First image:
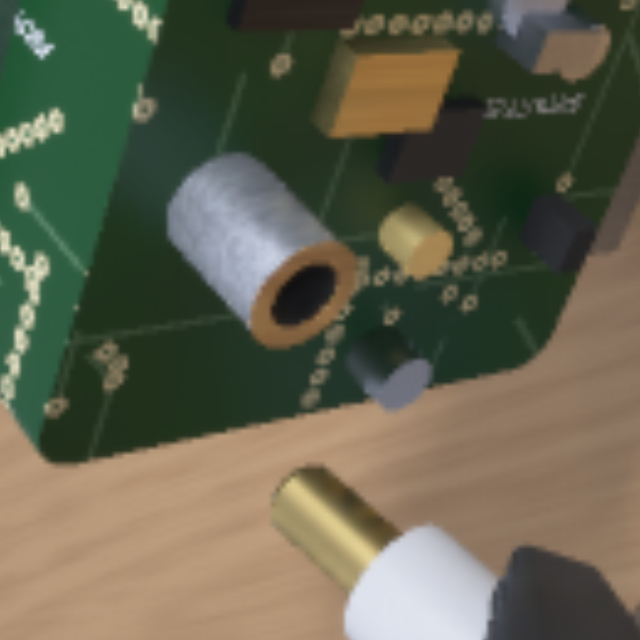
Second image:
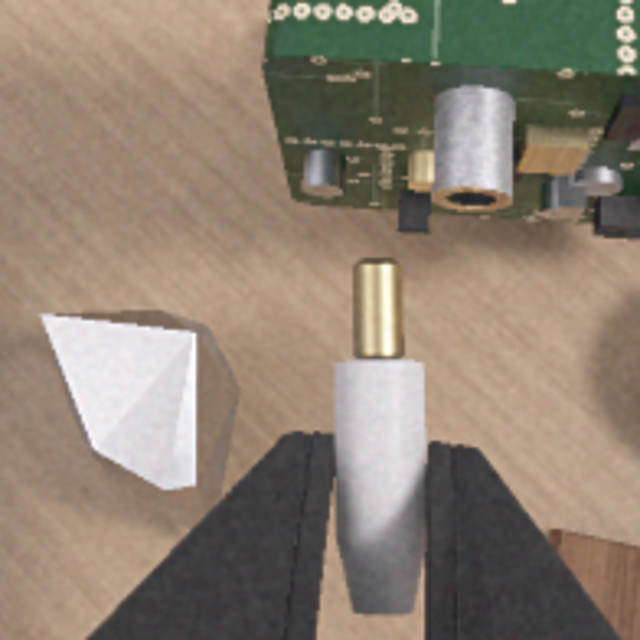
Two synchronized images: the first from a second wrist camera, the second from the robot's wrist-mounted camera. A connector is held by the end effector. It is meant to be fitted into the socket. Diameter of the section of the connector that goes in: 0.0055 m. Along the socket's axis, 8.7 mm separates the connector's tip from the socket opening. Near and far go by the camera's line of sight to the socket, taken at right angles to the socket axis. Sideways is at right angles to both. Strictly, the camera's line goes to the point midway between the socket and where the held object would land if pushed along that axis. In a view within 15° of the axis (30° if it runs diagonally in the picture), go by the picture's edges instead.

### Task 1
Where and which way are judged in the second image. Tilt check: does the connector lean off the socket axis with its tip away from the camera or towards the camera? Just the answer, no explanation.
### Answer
Towards

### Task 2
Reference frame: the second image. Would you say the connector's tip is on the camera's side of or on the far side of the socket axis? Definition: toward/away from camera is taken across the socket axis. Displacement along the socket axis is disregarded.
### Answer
Camera's side

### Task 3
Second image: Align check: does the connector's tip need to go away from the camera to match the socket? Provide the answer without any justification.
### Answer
Yes

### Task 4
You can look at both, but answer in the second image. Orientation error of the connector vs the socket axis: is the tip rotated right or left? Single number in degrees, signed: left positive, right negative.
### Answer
+4

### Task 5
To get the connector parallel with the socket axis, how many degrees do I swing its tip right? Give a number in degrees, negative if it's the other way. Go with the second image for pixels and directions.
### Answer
+4

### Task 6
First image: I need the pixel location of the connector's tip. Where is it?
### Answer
[293, 490]

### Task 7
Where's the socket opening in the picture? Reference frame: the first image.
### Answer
[304, 295]

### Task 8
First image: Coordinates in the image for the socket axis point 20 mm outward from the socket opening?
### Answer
[473, 474]

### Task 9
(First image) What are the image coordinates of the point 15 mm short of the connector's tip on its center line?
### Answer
[438, 621]

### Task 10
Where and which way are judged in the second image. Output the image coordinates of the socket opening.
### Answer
[471, 199]

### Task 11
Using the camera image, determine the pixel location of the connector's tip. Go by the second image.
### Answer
[377, 260]

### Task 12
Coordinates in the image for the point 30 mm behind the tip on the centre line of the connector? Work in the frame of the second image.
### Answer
[381, 556]

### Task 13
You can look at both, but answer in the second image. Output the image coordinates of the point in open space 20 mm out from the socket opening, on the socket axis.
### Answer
[466, 377]

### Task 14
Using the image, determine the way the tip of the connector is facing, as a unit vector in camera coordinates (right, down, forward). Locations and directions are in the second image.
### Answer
[0.00, -0.96, 0.29]

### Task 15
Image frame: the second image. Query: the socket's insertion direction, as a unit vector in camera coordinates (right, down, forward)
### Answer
[0.08, -0.93, 0.37]

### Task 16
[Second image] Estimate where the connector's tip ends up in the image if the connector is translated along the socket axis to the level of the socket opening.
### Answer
[381, 184]

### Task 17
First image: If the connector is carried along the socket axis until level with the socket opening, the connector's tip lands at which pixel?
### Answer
[228, 413]

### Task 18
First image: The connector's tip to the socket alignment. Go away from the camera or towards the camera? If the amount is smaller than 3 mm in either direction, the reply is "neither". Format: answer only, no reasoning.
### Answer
Towards

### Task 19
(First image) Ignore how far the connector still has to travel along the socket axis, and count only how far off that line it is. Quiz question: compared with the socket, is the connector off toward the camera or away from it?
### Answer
Away from it

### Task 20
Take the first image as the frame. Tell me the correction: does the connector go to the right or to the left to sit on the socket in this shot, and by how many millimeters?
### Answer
To the right, 10 millimeters
